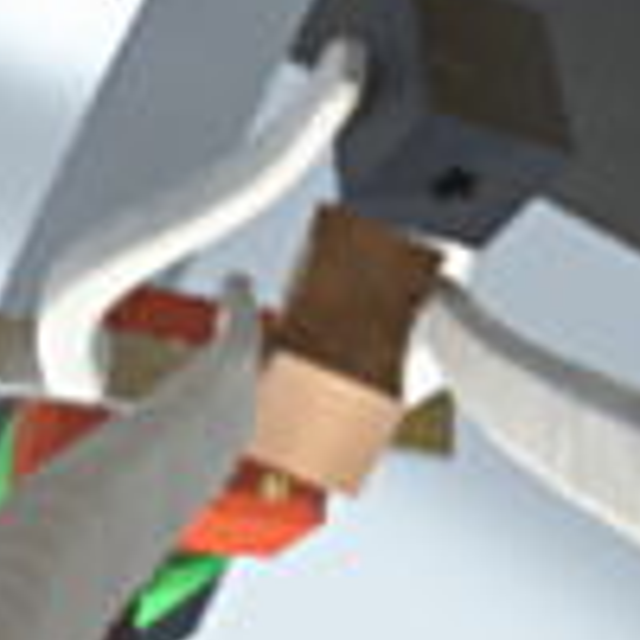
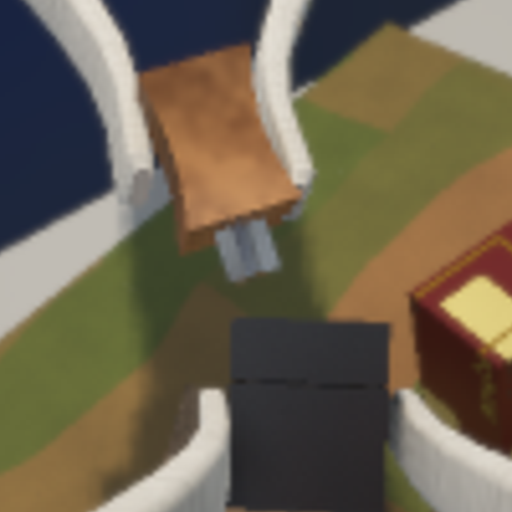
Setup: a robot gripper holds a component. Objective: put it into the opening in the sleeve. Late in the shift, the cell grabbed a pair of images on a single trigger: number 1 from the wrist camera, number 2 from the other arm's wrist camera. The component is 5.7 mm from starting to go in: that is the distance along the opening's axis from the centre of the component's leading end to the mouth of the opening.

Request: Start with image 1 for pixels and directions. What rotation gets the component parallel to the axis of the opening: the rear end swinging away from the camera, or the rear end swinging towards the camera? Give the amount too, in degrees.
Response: 12 degrees away
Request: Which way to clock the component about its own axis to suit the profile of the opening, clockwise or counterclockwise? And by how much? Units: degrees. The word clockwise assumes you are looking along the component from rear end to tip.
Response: Can't tell exactly from this view: probably between 24 degrees clockwise and 16 degrees counterclockwise. A closer look or another angle would help.
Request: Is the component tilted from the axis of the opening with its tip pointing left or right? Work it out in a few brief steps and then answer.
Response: Tip at (377, 234)
20 mm back along its center line: (331, 366)
If it were straight, that would be at (393, 390)
The difference has a component of 57.7 px left
At about 9.68 px/mm, that's 57.7 / 9.68 = 6.0 mm
Its rear end leans asin(6.0 / 20) = 17° that way, so its tip points right
Final answer: Right
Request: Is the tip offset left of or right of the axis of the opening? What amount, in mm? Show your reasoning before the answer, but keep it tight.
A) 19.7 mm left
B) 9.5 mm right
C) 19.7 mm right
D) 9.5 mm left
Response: Tip at (377, 234), opening at (455, 185)
Gap along the axis ≈ 5.7 mm
Pushed straight in, it lands at (373, 194)
Its miss has a component of 82.4 px left
Scale that way ≈ 8.69 px/mm
Offset = 82.4 / 8.69 = 9.5 mm
Final answer: D
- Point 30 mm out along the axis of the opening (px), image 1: (490, 418)
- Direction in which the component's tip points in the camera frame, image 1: [0.30, -0.59, 0.75]
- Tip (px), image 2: (254, 276)
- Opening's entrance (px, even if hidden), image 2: (314, 324)
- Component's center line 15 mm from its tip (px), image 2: (218, 170)
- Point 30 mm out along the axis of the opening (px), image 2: (321, 105)
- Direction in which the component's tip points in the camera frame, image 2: [0.31, 0.94, -0.15]
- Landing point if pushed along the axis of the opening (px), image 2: (252, 319)
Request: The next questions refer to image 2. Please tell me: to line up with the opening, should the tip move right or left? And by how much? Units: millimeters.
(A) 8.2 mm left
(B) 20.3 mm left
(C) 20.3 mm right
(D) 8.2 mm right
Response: D
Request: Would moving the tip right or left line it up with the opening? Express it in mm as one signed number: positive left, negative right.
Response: -8.2
